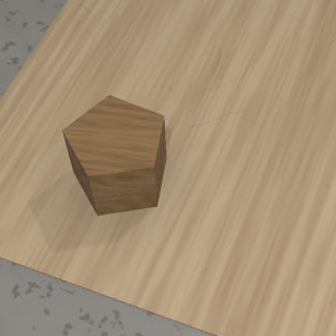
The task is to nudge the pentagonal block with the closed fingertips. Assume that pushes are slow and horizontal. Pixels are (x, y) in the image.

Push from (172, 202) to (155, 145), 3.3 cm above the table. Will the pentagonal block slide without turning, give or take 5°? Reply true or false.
false
